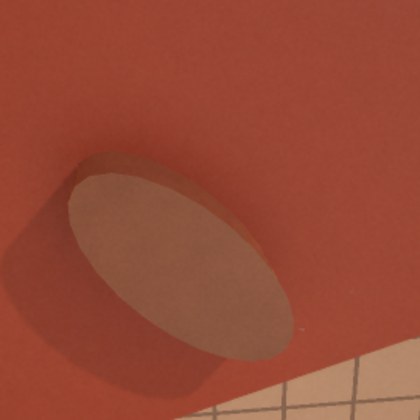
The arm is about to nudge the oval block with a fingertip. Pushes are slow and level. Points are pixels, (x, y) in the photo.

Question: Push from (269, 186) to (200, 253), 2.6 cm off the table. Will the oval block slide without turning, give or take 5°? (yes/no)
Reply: yes
